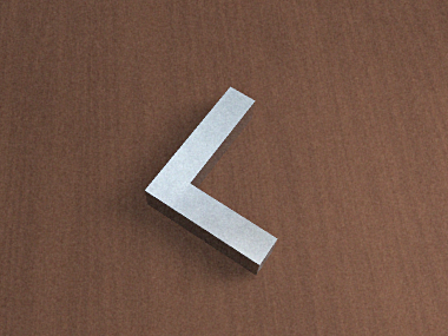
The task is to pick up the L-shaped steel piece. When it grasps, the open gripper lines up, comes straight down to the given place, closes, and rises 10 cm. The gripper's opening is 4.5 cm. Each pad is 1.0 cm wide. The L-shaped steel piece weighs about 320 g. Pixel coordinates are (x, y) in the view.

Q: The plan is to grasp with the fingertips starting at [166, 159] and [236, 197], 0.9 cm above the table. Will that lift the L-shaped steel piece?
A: Yes
